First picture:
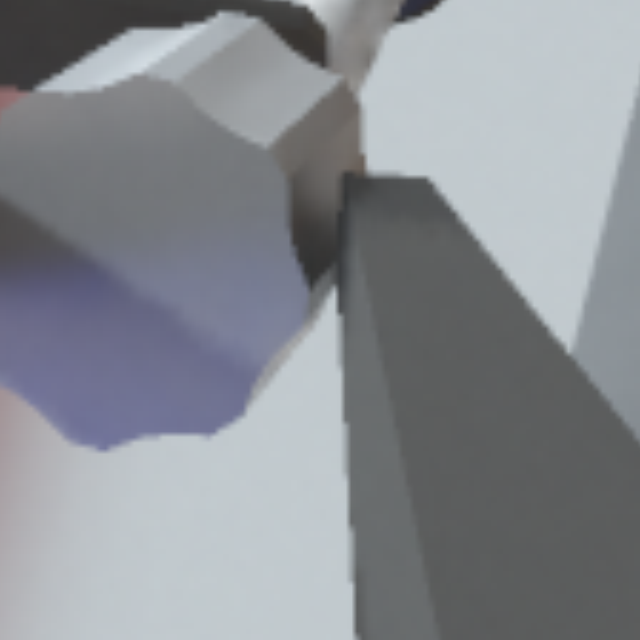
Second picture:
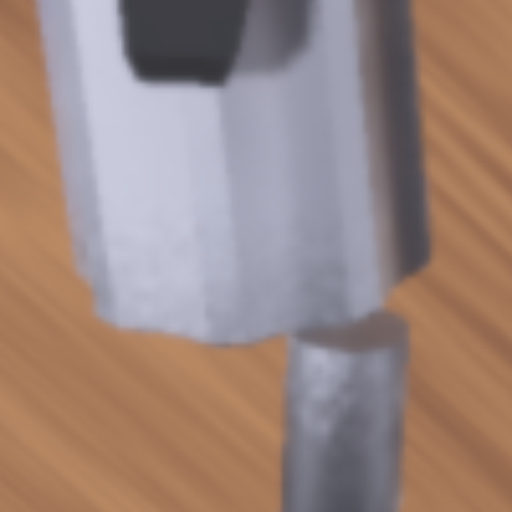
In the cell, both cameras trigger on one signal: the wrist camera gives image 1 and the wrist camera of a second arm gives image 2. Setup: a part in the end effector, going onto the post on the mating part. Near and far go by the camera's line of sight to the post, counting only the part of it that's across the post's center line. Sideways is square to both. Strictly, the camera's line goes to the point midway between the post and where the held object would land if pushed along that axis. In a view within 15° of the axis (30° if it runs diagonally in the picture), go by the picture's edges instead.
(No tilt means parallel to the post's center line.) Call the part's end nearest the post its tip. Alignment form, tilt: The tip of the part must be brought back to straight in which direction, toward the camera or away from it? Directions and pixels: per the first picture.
The tip must be brought back 6° toward the camera.
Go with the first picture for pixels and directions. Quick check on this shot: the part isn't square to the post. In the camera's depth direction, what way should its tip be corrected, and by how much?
Toward the camera, 6°
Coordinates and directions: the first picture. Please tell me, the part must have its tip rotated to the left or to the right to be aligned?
To the left.
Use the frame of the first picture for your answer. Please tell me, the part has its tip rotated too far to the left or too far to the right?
Too far to the right.
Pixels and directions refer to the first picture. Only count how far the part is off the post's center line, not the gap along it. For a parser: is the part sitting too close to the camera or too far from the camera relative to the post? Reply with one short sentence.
It is too close to the camera.
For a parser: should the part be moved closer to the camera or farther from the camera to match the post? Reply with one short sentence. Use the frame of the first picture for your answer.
It should be moved farther from the camera.
